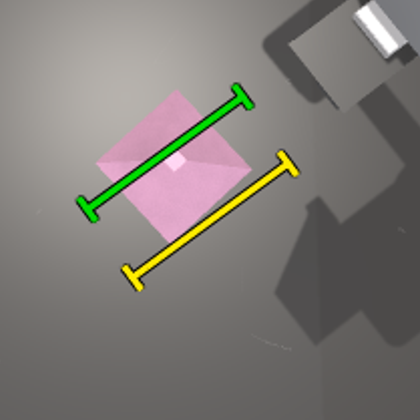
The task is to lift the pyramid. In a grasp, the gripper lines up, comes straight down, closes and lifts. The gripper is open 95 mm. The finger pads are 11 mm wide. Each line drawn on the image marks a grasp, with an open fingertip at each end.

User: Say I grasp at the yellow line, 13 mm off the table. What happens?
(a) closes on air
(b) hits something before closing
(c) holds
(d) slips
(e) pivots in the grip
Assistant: a
